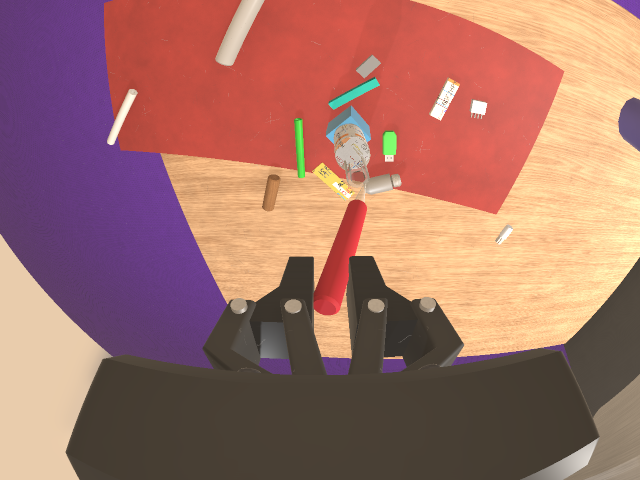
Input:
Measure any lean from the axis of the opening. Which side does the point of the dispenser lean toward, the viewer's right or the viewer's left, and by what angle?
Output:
The viewer's right, 13°
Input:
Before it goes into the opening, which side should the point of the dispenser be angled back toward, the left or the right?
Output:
It should be angled back toward the left.
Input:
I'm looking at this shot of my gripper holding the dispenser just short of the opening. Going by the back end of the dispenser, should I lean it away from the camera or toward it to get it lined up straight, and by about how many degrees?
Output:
Away from the camera, 5°
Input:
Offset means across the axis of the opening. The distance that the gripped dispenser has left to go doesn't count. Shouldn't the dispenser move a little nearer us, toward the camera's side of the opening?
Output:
No
